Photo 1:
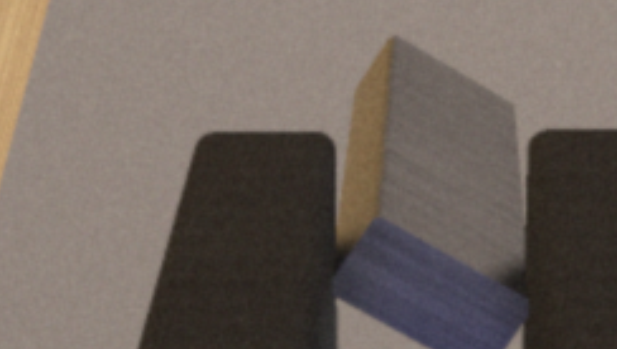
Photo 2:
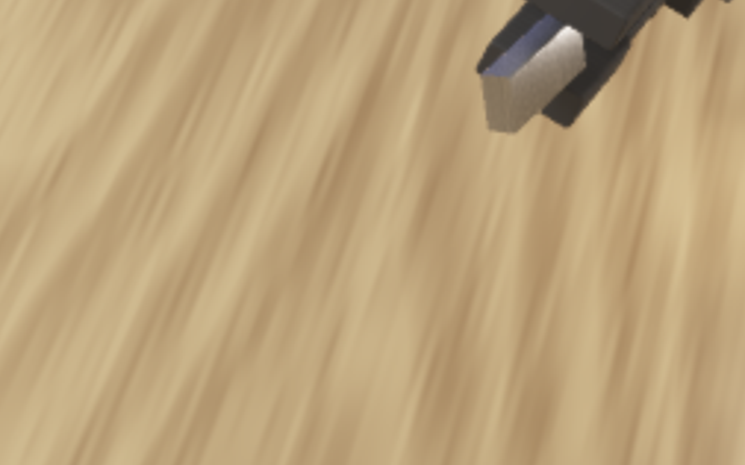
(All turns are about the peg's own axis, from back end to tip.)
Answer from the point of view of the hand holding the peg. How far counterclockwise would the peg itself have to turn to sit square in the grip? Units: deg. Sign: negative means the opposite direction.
31.7
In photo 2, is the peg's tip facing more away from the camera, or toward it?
Toward
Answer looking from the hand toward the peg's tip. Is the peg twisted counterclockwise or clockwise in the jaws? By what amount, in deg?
31.7 deg clockwise
